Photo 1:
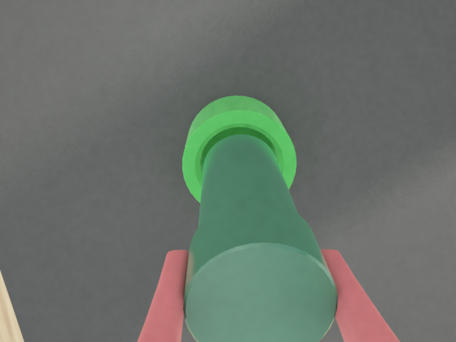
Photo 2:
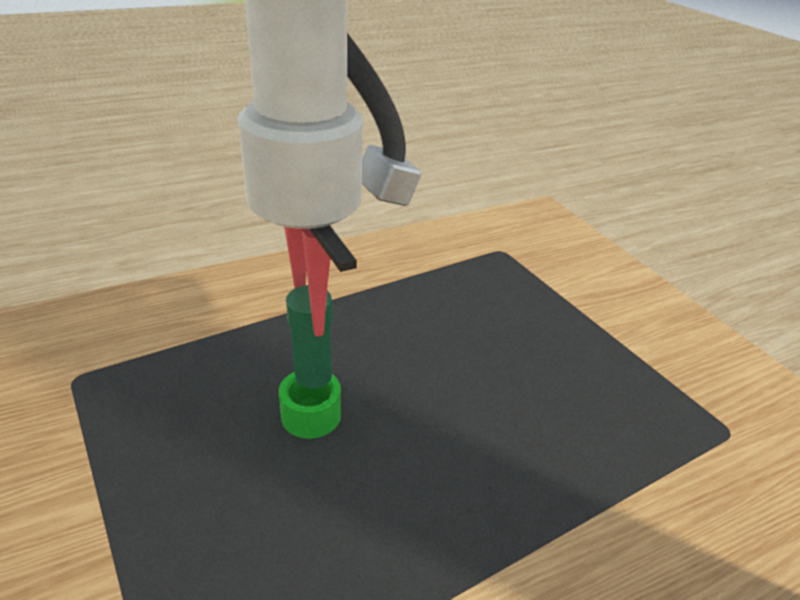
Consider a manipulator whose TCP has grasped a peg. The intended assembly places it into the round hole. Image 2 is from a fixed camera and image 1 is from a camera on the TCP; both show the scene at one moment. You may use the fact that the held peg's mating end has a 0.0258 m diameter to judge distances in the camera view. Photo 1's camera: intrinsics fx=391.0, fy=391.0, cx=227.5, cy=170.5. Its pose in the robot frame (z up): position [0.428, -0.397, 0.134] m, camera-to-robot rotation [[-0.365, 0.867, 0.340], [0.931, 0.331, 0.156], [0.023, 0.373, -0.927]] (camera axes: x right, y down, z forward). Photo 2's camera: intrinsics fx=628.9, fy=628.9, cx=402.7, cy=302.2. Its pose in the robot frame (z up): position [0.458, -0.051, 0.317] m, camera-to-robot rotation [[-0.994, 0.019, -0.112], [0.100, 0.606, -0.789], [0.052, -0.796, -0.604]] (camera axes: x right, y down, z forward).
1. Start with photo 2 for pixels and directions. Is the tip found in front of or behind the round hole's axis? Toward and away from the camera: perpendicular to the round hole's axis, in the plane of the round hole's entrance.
Behind
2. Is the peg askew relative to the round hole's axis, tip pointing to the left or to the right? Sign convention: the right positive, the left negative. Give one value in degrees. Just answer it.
+1
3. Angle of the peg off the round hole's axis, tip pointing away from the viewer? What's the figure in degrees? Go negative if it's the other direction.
0
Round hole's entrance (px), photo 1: (239, 166)
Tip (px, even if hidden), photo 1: (240, 168)
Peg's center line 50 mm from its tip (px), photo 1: (252, 249)
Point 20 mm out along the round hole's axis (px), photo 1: (242, 188)
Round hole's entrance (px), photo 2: (309, 389)
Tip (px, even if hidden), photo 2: (313, 377)
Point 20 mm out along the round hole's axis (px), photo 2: (308, 368)
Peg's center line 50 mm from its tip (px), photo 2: (310, 322)
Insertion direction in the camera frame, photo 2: [-0.05, 0.80, 0.60]
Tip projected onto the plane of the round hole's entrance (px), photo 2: (314, 387)
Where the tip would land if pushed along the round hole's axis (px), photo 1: (238, 158)
